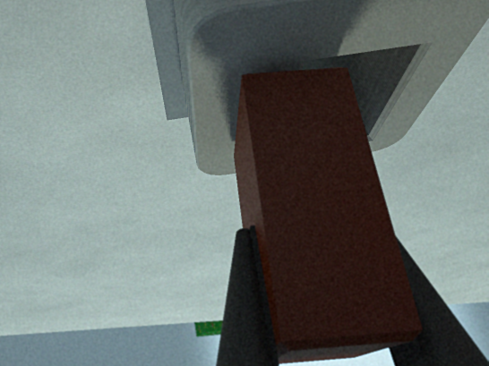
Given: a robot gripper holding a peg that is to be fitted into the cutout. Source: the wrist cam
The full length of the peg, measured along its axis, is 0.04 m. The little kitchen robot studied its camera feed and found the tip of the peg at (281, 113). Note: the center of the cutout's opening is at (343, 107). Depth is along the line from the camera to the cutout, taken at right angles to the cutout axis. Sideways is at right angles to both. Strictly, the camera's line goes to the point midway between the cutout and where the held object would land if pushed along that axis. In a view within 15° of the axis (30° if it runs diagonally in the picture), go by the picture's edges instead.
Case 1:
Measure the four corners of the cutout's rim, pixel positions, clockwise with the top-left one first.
(306, 64), (424, 47), (370, 139), (282, 152)
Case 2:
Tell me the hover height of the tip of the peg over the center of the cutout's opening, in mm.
2.2 mm
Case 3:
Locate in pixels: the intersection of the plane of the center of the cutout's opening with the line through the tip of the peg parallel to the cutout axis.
(278, 103)
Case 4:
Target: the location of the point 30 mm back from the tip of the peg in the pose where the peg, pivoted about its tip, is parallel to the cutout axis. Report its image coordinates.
(330, 280)
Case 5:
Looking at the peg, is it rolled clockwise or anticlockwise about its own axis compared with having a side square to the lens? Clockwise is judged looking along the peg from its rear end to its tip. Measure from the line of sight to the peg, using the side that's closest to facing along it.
clockwise
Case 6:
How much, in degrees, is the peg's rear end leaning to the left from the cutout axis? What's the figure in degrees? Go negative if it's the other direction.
4
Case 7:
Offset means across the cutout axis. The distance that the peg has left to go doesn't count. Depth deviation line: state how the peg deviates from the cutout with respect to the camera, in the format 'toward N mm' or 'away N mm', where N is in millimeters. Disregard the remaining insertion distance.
toward 8.9 mm
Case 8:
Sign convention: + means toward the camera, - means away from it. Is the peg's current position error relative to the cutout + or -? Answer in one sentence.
The error is +.
